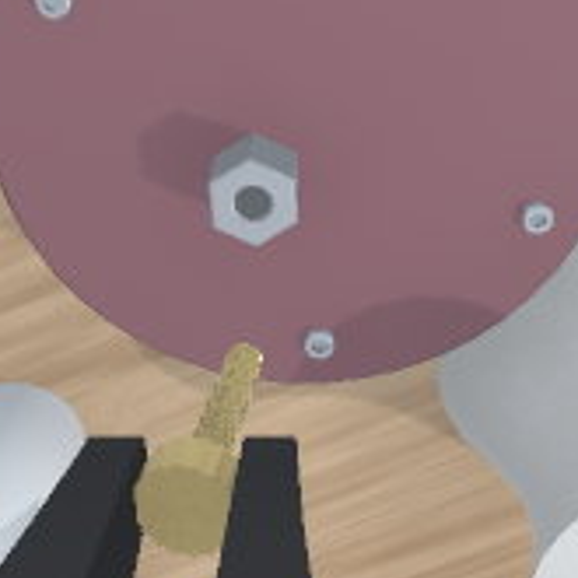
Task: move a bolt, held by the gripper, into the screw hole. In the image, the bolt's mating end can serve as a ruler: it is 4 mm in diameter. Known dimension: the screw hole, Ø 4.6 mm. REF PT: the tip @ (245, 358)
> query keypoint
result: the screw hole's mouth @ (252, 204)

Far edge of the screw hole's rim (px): (250, 221)
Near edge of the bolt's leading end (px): (247, 343)
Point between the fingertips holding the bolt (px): (196, 466)
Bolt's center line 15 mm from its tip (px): (206, 457)
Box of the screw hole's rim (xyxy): [233, 187, 271, 221]
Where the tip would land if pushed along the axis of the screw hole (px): (257, 264)
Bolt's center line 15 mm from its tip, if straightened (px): (233, 460)

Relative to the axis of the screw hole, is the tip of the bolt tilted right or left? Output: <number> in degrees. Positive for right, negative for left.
9

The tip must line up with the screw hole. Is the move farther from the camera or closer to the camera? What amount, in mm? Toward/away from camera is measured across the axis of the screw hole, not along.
8.2 mm closer
